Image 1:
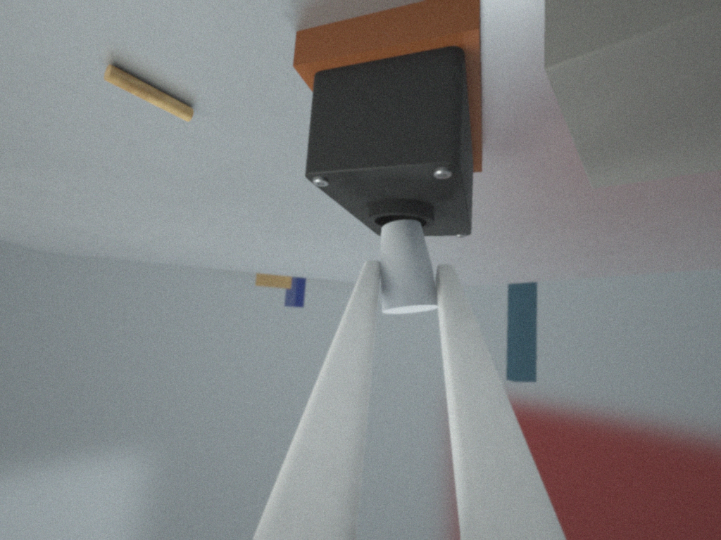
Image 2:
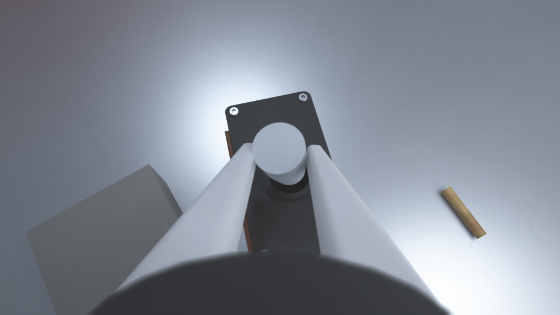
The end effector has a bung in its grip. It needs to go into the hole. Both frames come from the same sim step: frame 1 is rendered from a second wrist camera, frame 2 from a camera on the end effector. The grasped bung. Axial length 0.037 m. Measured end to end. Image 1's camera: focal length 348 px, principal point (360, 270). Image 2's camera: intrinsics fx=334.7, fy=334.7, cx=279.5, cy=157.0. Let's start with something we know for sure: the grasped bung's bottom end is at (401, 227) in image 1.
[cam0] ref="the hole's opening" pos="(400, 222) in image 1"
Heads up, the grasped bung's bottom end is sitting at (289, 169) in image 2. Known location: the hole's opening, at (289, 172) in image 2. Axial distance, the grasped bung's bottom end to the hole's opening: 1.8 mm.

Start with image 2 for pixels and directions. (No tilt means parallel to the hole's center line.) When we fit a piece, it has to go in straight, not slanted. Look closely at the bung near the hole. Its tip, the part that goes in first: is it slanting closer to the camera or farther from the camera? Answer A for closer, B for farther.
B
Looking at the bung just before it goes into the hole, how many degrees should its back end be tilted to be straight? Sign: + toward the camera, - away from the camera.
-7.0°
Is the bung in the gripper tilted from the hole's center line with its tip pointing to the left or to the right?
Right
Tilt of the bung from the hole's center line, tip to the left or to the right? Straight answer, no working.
Right
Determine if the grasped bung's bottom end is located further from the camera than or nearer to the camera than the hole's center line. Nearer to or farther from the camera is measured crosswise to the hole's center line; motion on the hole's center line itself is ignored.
Further
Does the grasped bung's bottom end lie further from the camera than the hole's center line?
Yes
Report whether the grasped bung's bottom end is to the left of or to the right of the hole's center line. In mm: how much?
0.5 mm left
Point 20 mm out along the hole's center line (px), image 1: (397, 267)
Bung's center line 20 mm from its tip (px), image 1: (406, 270)
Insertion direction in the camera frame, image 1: [0.07, -0.99, 0.12]
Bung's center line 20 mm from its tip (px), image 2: (283, 158)
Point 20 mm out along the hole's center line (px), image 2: (291, 158)
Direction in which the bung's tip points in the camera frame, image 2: [0.15, 0.29, 0.95]
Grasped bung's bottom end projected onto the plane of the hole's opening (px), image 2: (288, 170)
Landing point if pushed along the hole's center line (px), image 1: (401, 223)
